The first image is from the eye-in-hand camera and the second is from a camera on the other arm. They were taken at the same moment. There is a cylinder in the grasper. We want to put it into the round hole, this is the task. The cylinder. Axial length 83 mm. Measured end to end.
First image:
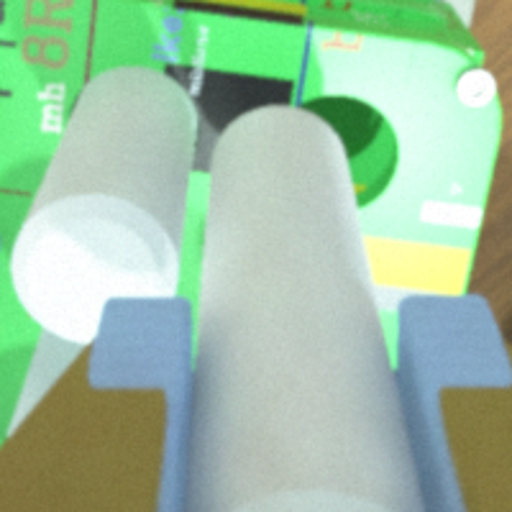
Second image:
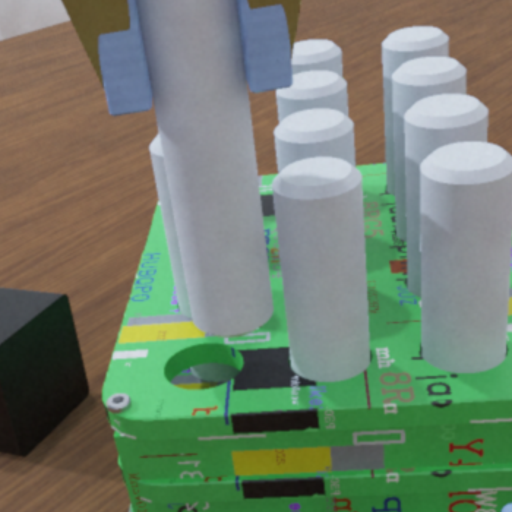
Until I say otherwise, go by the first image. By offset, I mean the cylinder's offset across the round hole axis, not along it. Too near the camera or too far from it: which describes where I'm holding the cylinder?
Too near the camera.
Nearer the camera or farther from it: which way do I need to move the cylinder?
Farther from it.
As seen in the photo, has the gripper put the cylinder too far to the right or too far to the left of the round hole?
It has put it too far to the left.
